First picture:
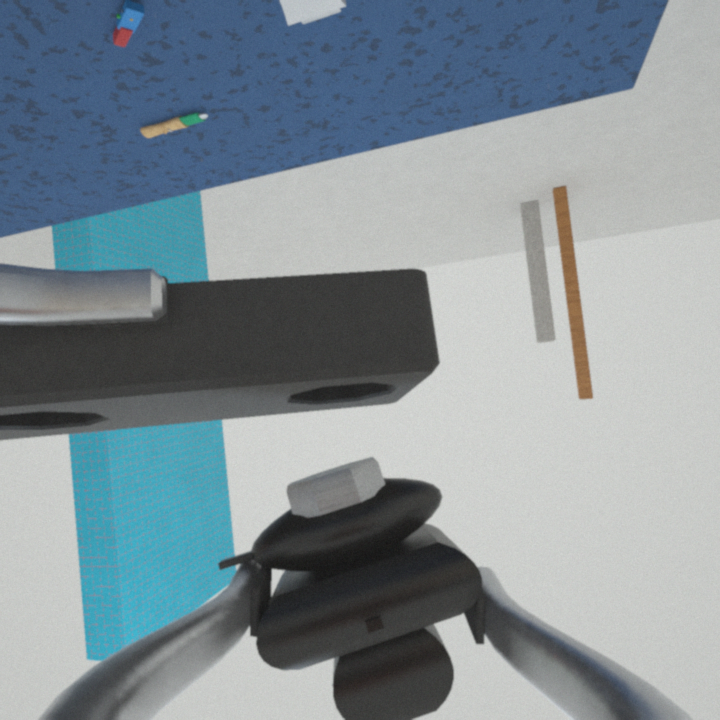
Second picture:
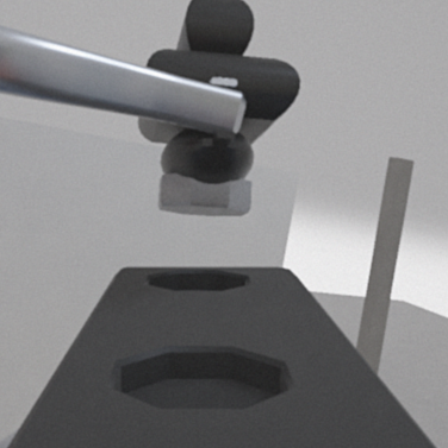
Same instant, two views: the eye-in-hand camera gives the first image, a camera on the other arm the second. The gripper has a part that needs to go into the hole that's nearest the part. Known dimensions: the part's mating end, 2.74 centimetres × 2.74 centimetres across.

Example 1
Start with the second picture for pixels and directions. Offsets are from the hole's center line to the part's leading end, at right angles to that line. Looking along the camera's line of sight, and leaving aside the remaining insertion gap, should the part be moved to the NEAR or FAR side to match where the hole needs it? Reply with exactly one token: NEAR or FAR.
FAR

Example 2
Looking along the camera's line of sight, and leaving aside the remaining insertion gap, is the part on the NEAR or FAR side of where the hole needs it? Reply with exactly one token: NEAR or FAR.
NEAR

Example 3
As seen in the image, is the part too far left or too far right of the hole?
Too far right

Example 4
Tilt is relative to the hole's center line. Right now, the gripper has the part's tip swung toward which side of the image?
Left

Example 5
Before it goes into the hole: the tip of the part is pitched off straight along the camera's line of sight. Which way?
Toward the lens
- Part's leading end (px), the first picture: [331, 470]
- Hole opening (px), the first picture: [342, 394]
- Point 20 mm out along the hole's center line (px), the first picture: [349, 461]
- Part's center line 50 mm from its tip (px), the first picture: [383, 643]
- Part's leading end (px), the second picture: [203, 211]
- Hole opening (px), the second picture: [197, 279]
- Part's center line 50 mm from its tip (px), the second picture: [211, 57]
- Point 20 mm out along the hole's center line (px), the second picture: [197, 216]
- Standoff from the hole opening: 22 mm
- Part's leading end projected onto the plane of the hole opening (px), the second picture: [203, 283]
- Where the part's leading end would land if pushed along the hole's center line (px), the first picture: [324, 397]

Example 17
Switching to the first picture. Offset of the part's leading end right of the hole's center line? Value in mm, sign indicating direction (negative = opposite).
-5

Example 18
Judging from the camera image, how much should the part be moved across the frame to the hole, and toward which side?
5 mm toward the right
